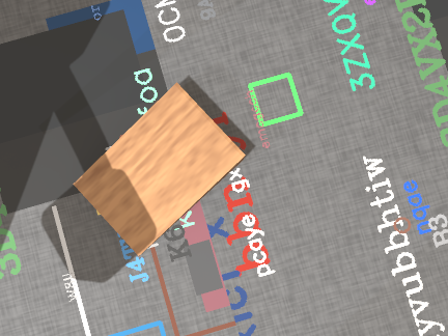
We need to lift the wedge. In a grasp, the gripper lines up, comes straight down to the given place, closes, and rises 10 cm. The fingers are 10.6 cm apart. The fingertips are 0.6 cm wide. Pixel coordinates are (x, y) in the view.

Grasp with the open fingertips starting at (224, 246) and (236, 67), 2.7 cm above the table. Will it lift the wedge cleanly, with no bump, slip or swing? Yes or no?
No
